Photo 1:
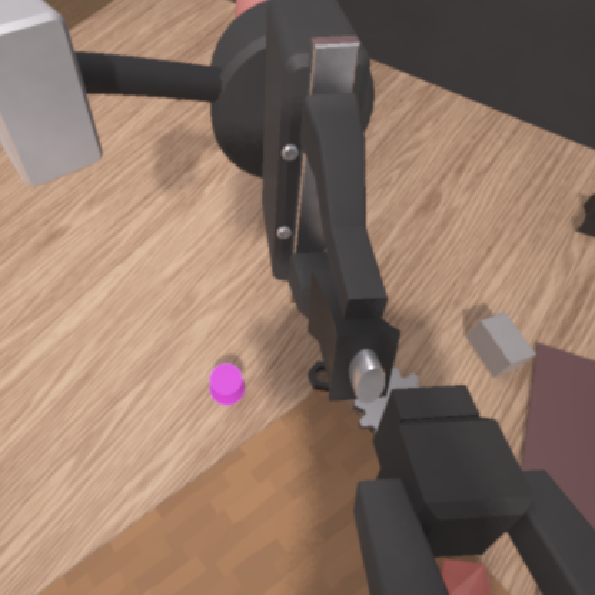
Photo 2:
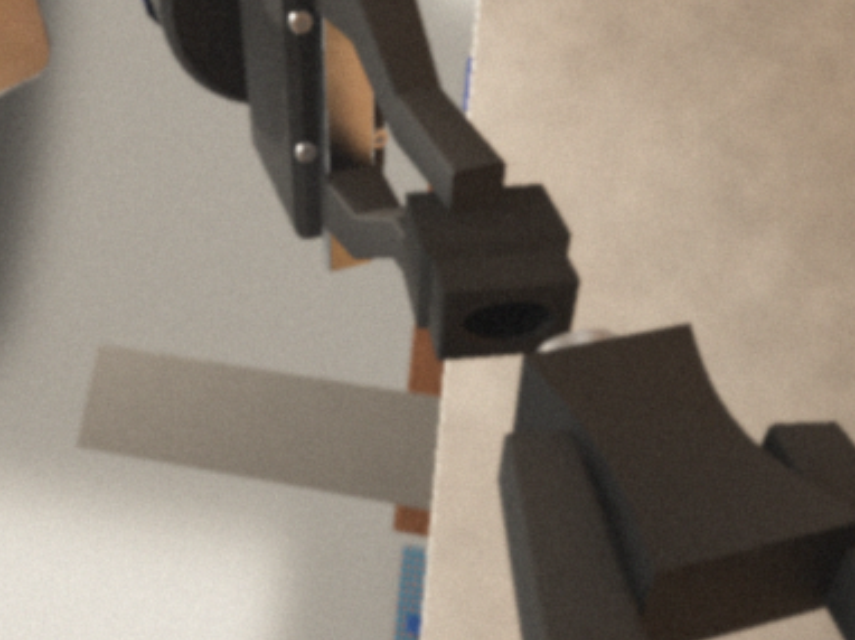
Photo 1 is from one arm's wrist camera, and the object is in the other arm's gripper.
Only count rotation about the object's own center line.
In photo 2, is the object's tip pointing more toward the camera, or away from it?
Away
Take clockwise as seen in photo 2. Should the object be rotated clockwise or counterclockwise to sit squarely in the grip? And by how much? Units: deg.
Clockwise, 0.2°
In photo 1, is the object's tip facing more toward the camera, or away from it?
Toward
